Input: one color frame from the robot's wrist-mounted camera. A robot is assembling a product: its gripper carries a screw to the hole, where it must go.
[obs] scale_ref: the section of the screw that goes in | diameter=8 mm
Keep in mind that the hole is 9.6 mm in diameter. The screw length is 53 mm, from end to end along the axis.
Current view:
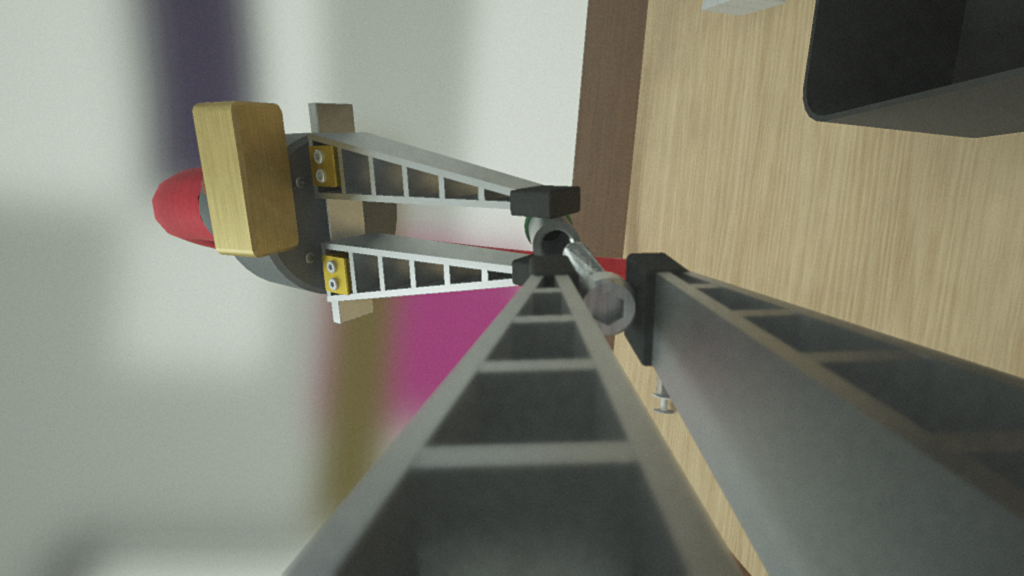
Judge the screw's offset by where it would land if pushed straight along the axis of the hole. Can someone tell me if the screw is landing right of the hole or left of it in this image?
It's landing right of it.
